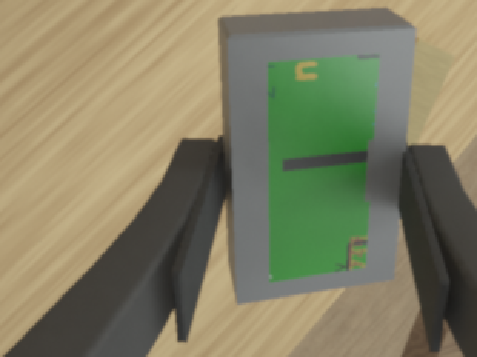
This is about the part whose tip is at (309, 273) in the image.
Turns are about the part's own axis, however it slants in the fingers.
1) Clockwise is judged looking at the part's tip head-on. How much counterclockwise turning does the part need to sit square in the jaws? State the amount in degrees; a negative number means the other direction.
+16
